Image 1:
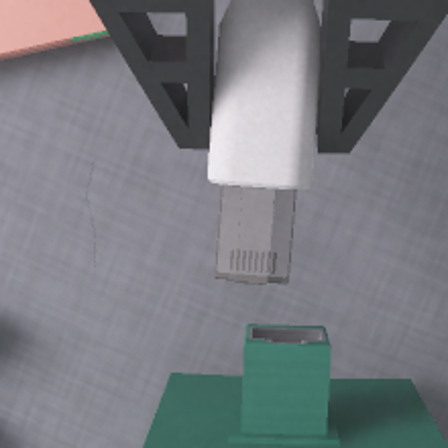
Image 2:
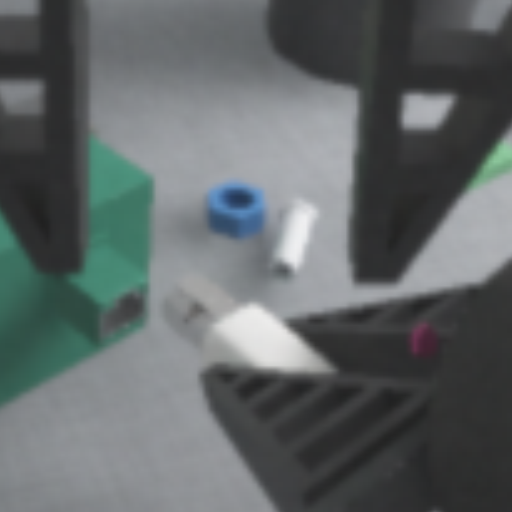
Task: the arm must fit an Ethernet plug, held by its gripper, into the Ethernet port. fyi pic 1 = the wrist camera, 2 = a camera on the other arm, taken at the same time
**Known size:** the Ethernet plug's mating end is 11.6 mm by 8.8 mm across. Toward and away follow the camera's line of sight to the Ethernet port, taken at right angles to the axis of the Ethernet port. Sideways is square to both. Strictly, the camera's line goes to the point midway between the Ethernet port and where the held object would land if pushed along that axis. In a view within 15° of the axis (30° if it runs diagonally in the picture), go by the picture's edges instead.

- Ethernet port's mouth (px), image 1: [286, 334]
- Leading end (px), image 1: [251, 278]
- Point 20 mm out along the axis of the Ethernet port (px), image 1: [291, 220]
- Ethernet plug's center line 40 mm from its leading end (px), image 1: [271, 28]
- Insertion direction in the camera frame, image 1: [-0.03, 1.00, -0.01]
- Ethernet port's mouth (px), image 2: [125, 313]
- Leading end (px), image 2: [182, 296]
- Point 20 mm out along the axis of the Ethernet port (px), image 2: [185, 361]
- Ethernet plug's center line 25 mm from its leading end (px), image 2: [260, 361]
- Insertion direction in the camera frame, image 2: [-0.68, -0.47, 0.57]
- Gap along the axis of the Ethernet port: 11.6 mm
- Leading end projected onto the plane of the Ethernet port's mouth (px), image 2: [147, 270]
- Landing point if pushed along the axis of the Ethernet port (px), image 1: [249, 347]

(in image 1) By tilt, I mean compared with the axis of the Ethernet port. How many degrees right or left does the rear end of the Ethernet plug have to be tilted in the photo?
2° left.

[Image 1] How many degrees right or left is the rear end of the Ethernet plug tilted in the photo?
2° right.

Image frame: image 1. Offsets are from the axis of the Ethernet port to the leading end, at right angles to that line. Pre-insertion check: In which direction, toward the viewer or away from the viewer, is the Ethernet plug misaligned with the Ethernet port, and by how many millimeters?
Toward the viewer, 9.5 mm

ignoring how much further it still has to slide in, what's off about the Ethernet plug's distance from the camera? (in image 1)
it's too close
